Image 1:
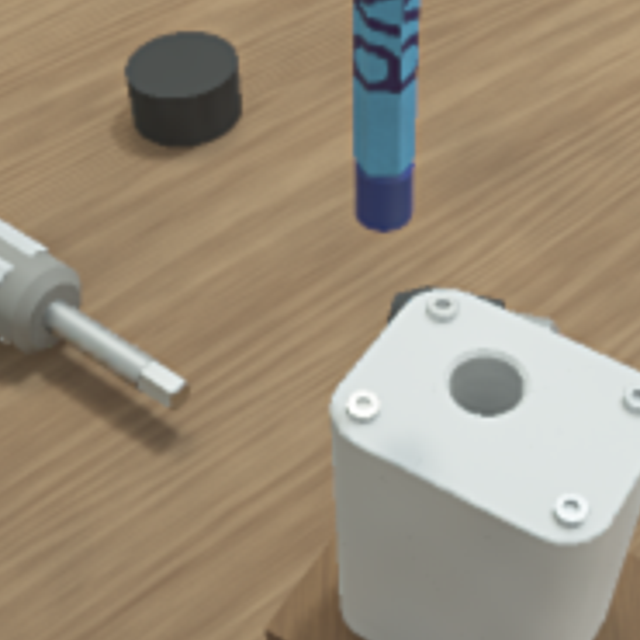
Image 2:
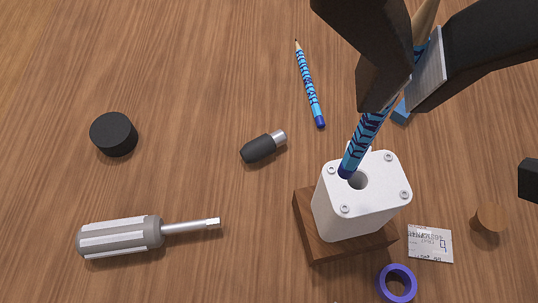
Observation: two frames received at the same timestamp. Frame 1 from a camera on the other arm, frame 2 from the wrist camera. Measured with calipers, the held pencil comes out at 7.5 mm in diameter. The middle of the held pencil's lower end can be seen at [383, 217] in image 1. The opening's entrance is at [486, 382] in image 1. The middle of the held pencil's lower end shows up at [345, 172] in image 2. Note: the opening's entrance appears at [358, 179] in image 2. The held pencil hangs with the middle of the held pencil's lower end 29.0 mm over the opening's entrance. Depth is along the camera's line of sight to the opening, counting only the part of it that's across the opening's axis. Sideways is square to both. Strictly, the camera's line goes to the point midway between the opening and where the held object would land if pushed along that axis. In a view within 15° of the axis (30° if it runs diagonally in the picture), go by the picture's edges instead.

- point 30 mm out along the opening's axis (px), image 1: [503, 232]
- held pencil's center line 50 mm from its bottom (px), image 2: [375, 114]
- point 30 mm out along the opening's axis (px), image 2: [372, 155]
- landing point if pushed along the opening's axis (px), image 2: [334, 194]
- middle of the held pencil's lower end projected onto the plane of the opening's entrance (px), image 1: [382, 362]
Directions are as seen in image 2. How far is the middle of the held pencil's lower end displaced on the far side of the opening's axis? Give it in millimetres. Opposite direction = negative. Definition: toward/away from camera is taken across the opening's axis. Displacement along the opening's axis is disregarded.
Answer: -14
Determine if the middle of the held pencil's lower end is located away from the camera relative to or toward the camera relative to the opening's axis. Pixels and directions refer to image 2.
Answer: toward
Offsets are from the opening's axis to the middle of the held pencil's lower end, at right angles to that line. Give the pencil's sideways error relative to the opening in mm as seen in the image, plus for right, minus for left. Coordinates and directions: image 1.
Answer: -15 mm
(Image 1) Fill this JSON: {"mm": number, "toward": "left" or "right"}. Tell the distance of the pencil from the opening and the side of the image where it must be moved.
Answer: {"mm": 15, "toward": "right"}
